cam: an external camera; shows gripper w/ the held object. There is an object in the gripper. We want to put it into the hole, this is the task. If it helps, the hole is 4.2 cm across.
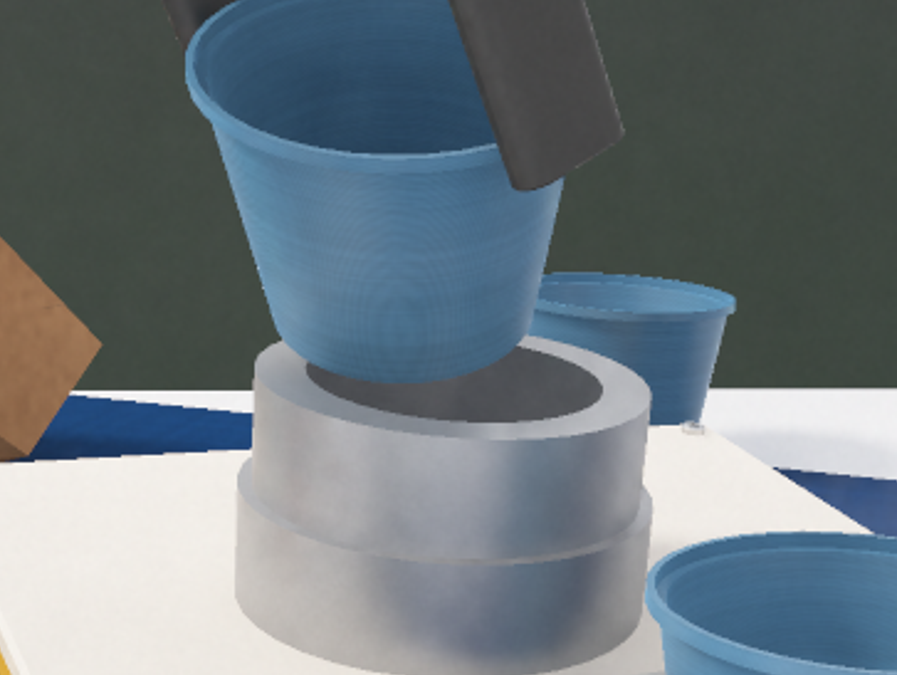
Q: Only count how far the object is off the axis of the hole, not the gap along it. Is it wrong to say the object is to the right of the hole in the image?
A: Yes

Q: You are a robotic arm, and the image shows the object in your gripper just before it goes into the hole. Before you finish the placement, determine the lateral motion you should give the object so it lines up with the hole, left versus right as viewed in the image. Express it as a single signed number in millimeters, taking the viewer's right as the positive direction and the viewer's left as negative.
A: +8.0 mm

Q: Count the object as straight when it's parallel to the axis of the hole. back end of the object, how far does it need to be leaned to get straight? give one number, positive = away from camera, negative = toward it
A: +19.6°

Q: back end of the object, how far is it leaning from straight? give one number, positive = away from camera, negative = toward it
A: -19.6°

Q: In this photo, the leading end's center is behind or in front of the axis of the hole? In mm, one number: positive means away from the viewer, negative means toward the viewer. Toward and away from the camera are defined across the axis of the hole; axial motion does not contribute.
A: 11.0

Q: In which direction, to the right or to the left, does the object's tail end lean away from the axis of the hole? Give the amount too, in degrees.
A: 4.2° left

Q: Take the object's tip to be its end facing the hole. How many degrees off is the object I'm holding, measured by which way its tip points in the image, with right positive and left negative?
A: 4.2°
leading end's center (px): (404, 307)
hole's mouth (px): (456, 376)
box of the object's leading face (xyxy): [274, 239, 532, 383]
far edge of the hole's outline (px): (456, 337)
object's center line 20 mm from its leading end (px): (399, 186)
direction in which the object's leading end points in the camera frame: [-0.08, 0.75, 0.66]
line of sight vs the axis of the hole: 73.6°
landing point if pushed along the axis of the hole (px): (401, 351)
